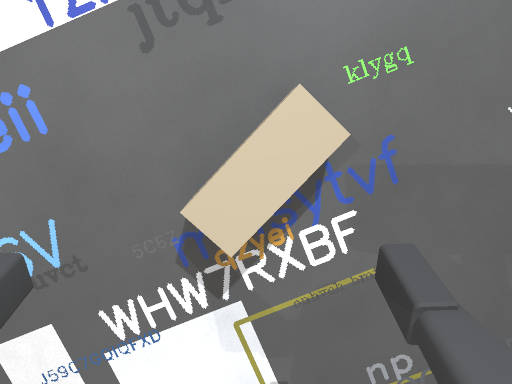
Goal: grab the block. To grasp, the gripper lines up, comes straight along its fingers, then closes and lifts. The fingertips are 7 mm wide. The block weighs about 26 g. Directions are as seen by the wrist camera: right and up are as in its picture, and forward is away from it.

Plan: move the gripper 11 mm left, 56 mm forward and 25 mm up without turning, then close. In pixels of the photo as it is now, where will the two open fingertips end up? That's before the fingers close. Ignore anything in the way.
(95, 170) and (298, 166)

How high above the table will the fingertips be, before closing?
6 mm

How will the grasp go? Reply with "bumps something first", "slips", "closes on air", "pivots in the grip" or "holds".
bumps something first
